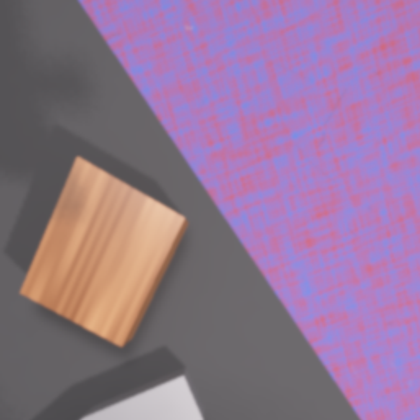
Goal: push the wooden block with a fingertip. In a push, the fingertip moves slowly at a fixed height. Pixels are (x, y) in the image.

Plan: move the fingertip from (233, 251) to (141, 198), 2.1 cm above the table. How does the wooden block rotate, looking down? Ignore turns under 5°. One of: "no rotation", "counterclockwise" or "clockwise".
counterclockwise
